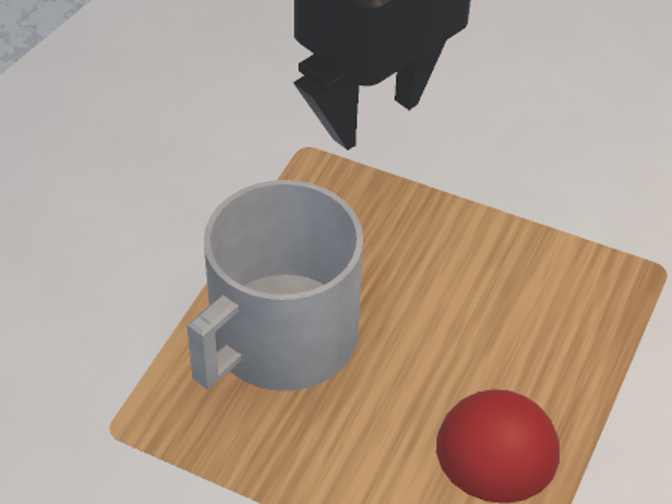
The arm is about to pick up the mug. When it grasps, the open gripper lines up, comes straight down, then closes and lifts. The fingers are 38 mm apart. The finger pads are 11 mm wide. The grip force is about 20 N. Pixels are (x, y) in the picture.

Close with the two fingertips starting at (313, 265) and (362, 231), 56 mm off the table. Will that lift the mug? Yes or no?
Yes
